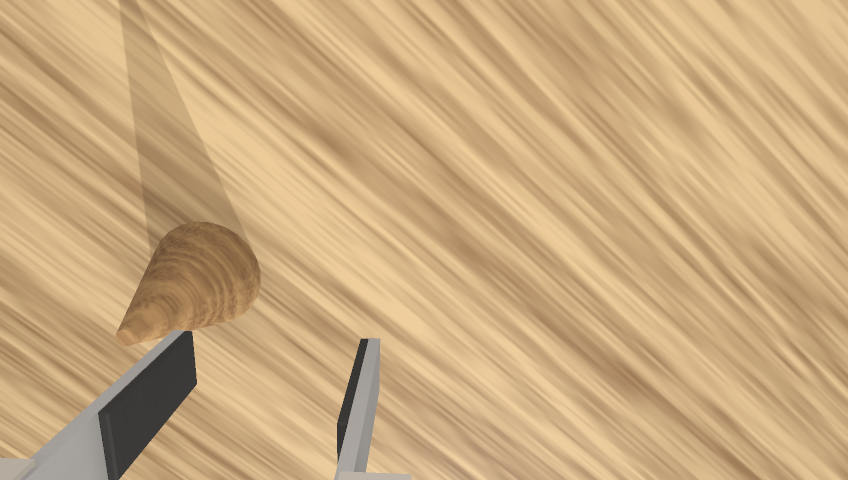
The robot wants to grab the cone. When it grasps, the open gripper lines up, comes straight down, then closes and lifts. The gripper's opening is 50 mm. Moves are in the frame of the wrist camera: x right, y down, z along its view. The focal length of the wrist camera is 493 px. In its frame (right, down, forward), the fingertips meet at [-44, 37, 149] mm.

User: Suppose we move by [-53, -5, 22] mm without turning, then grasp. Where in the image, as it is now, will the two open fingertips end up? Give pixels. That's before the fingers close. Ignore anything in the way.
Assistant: [73, 328] and [216, 334]

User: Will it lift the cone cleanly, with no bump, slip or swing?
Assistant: Yes

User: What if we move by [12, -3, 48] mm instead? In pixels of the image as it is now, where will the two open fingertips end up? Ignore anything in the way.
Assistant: [282, 320] and [406, 325]

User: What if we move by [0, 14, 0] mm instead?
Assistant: [195, 405] and [360, 412]
